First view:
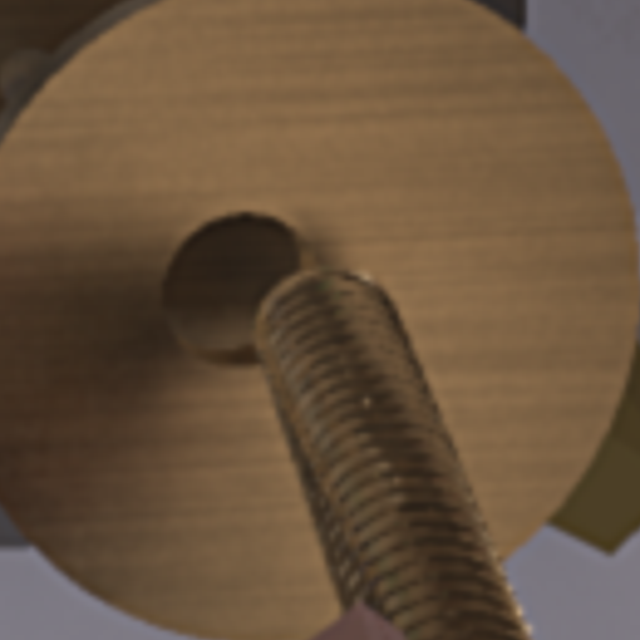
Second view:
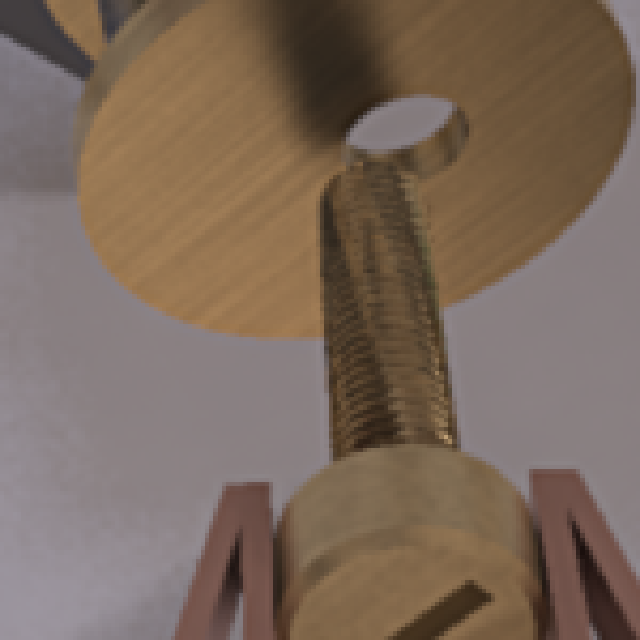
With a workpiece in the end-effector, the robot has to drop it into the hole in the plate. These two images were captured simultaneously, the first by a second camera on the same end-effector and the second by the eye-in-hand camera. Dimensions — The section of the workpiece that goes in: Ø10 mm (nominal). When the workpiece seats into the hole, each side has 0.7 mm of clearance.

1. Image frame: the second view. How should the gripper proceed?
Tilt the workpiece's rear end 5° right and 18° to the far side, pivoting on its tip. Move the workpiece 4.3 mm right and 1.3 mm to the near side. Then slide it straight in.
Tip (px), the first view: (322, 320)
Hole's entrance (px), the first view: (241, 290)
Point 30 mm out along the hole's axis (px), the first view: (384, 424)
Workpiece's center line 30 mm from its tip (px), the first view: (430, 611)
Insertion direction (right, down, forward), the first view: [-0.07, -0.21, 0.98]
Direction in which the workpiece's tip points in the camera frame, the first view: [0.00, -0.51, 0.86]
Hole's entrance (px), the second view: (405, 143)
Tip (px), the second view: (372, 205)
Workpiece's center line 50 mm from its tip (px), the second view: (407, 587)
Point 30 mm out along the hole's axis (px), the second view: (486, 414)
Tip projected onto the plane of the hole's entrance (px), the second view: (361, 166)
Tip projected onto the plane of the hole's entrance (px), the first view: (302, 302)
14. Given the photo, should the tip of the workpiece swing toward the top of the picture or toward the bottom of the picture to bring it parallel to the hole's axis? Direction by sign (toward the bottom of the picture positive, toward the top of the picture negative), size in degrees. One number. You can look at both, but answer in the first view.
19
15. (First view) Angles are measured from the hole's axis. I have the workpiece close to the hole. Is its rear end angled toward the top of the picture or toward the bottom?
Bottom
